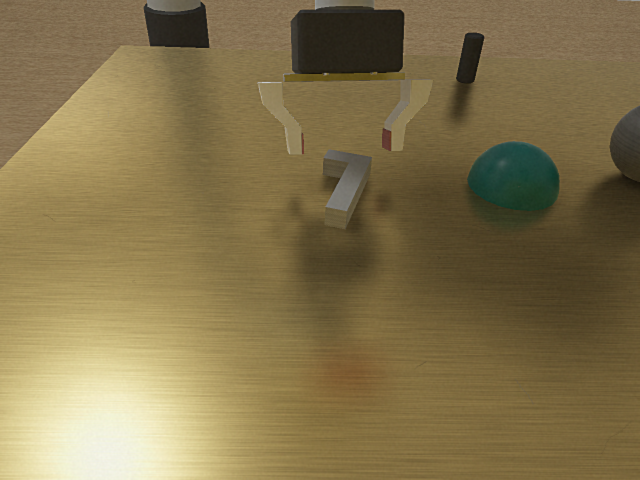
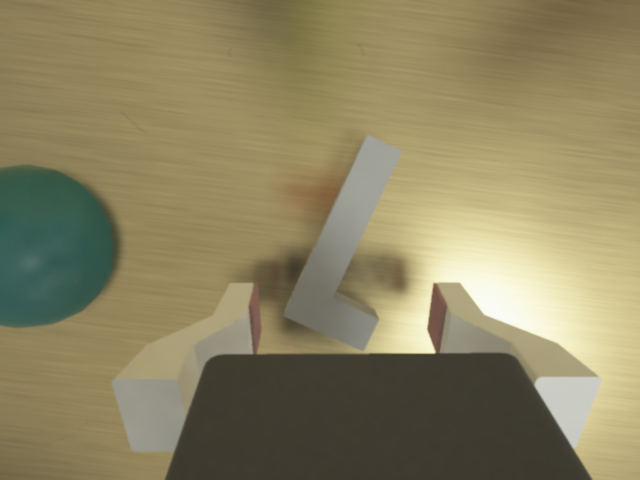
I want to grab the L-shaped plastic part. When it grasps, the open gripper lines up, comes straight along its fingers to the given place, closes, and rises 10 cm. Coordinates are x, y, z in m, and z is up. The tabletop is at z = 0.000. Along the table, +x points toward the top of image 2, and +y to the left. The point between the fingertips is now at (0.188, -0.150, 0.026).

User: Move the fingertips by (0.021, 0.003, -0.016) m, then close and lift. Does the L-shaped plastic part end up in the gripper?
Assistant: Yes
